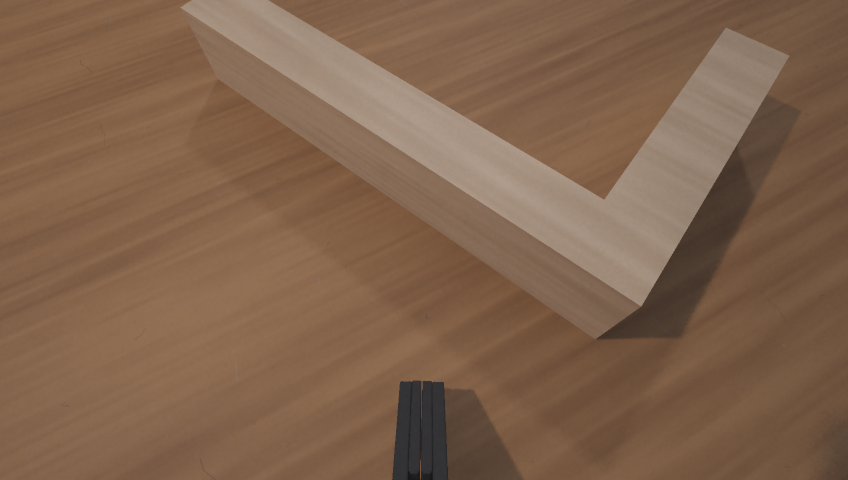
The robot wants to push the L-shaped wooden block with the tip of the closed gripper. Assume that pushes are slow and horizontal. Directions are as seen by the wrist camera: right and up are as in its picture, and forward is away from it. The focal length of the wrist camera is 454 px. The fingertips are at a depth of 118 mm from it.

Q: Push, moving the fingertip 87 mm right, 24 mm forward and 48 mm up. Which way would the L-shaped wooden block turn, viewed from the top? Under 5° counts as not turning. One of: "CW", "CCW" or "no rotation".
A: CCW

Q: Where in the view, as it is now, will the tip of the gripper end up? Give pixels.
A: (701, 222)
